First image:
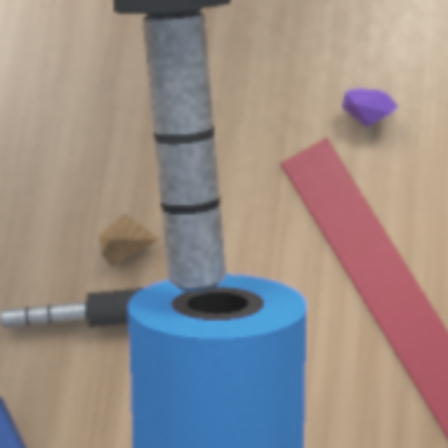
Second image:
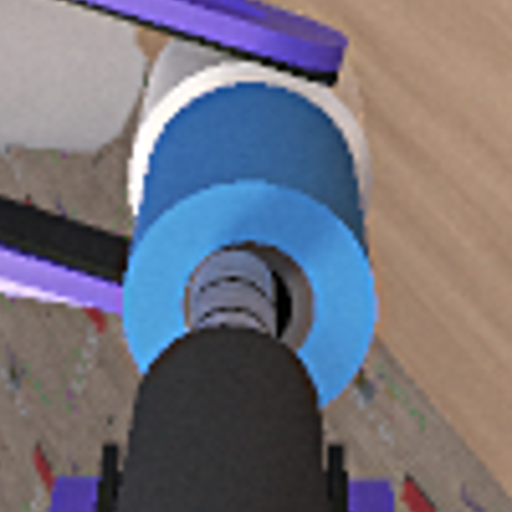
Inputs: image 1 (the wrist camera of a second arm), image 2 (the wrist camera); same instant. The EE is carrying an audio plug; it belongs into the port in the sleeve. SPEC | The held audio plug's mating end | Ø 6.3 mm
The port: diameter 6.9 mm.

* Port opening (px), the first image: (217, 303)
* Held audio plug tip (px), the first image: (198, 284)
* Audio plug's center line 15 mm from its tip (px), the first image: (185, 151)
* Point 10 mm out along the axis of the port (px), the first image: (217, 217)
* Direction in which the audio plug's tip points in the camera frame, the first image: [0.08, 0.96, 0.27]
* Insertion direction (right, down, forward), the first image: [0.00, 0.97, 0.24]
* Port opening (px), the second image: (248, 306)
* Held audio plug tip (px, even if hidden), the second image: (233, 287)
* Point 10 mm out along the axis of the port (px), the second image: (248, 355)
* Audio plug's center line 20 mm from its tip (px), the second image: (229, 368)
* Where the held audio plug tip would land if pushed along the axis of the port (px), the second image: (233, 274)
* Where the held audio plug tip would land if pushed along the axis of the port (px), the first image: (198, 309)
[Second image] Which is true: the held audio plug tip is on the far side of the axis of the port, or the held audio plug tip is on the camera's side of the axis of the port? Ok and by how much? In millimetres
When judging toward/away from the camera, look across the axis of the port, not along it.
2.5 mm to the camera's side
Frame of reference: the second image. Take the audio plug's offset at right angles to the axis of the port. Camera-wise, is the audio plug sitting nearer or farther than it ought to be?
nearer
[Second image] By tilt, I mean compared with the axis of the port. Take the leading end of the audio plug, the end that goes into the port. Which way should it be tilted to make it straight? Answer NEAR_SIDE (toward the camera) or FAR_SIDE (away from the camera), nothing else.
NEAR_SIDE
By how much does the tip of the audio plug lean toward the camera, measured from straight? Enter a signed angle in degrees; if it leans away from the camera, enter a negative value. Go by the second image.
-5°
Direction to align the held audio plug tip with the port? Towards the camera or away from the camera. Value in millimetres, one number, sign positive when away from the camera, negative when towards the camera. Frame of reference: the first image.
1.8
